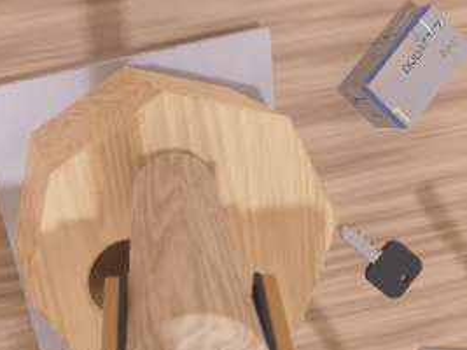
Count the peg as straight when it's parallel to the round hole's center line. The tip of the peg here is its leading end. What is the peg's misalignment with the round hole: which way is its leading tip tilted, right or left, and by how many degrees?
Right, 14 degrees

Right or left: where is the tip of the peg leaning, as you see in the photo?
right

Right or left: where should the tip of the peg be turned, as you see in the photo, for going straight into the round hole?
left

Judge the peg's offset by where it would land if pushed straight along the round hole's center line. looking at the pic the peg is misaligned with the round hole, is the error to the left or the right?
to the right

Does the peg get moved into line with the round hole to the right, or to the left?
left

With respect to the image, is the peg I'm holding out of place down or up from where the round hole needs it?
up

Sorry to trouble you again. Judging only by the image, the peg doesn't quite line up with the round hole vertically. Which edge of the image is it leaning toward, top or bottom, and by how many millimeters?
Top, 32.9 mm
